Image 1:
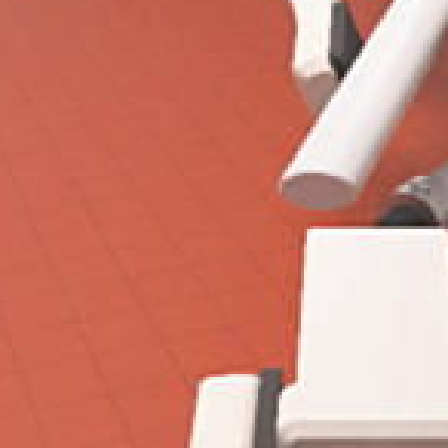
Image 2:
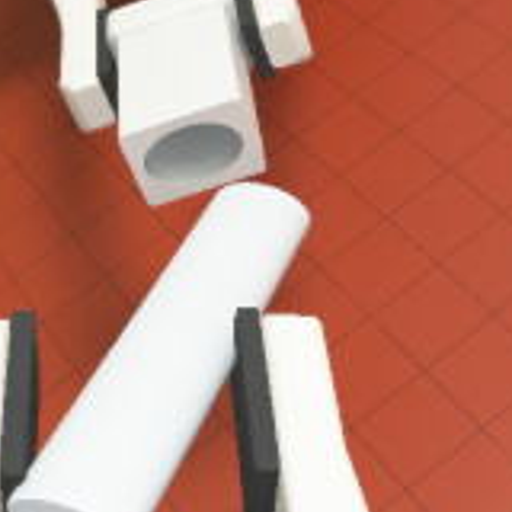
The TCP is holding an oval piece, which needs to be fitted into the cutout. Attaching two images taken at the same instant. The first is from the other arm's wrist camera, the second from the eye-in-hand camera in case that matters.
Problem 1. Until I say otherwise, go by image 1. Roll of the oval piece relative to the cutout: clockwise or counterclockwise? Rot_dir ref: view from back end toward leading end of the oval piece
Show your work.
Across its leading end, its midline runs from [306, 171] to [327, 212]
Matched to the cutout, that would run from [315, 171] to [318, 211]
So it's rolled about 21° clockwise
Answer: Clockwise
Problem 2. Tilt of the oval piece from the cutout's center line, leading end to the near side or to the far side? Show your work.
Leading end at [316, 191]
30 mm back along its center line: [396, 57]
If it were straight, that would be at [324, 84]
The difference has a component of 36.9 px to the near side
At about 6.0 px/mm, that's 36.9 / 6.0 = 6.1 mm
Its back end leans asin(6.1 / 30) = 12° that way, so its leading end points to the far side
Answer: Far side
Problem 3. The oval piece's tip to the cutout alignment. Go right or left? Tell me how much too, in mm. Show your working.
Leading end at [316, 191], cutout at [378, 270]
Gap along the axis ≈ 16.4 mm
Pushed straight in, it lands at [312, 267]
Its miss has a component of 66.0 px left
Scale that way ≈ 8.52 px/mm
Offset = 66.0 / 8.52 = 7.7 mm
Answer: Right, 7.7 mm
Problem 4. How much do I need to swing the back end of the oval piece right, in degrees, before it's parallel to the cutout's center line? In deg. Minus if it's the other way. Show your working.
Leading end at [316, 191]
30 mm back along its center line: [396, 57]
If it were straight, that would be at [324, 84]
The difference has a component of 71.7 px right
At about 6.74 px/mm, that's 71.7 / 6.74 = 10.6 mm
Its back end leans asin(10.6 / 30) = 21° that way, so its leading end points left
Answer: -21
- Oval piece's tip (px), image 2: [263, 209]
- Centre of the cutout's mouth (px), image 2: [193, 153]
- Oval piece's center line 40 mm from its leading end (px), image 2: [127, 431]
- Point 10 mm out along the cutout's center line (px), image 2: [198, 199]
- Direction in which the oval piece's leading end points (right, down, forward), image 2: [0.41, -0.56, 0.72]
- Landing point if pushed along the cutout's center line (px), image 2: [249, 132]
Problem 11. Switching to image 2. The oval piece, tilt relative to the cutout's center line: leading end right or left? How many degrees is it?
Right, 23°
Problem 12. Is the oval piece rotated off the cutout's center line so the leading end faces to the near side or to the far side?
Far side
